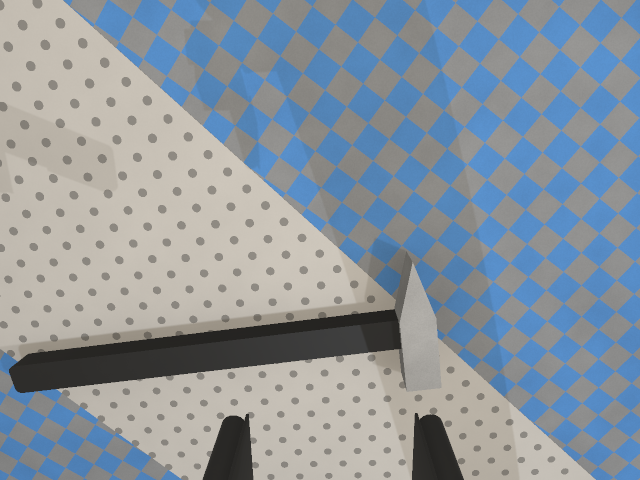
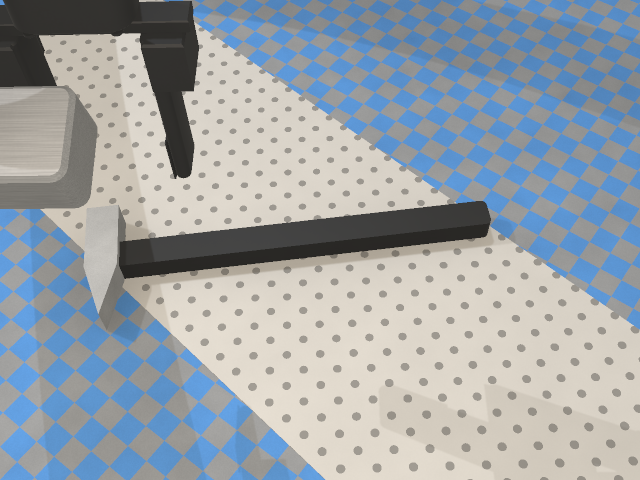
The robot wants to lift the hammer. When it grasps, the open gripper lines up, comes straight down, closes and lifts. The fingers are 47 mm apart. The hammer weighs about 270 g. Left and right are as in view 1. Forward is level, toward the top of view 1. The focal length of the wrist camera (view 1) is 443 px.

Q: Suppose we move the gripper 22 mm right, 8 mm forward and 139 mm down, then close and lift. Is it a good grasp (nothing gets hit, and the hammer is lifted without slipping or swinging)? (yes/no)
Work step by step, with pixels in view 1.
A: Open fingertips: (326, 267) and (407, 266)
Their height above the table: 12 mm
Way in: a finger hits the hammer at (409, 290).
Answer: no

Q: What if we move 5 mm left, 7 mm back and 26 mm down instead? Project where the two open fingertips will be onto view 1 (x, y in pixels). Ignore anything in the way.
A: (249, 411) and (383, 410)

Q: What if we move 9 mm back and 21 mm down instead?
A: (262, 425) and (400, 425)

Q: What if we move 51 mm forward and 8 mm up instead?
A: (237, 296) and (431, 294)

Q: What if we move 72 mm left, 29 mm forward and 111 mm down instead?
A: (145, 244) and (235, 243)

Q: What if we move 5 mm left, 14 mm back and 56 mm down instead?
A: (264, 380) and (375, 380)

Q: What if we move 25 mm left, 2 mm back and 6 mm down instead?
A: (174, 439) and (327, 439)

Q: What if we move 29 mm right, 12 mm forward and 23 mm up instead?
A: (355, 475) and (559, 475)
